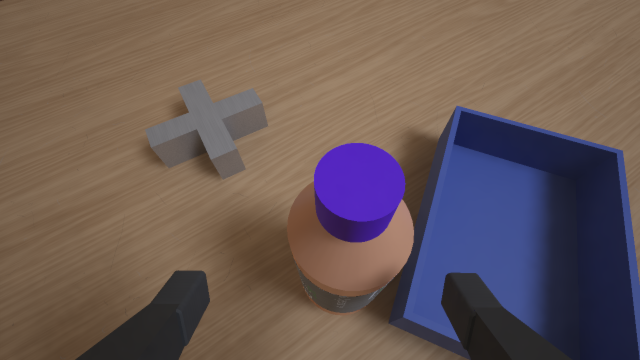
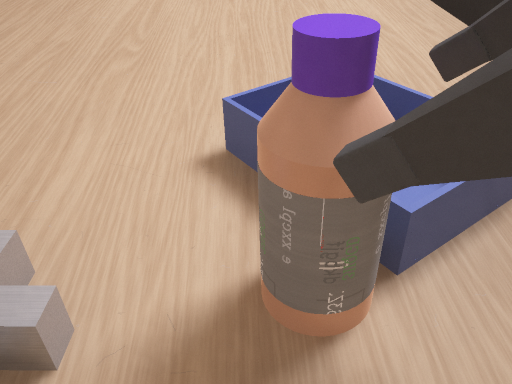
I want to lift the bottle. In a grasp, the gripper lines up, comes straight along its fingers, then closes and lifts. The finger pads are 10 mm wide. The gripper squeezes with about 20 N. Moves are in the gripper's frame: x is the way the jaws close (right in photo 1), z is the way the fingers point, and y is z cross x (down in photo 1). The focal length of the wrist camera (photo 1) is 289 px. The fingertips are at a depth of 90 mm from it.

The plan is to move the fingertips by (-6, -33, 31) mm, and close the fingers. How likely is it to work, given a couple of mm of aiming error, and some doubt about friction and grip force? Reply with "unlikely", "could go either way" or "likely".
likely

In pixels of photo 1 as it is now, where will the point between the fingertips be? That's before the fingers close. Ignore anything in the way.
(308, 159)

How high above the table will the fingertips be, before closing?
113 mm

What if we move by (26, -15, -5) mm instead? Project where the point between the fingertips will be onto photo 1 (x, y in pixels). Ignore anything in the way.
(417, 256)

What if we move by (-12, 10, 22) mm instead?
(293, 269)

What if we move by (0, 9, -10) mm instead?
(324, 336)
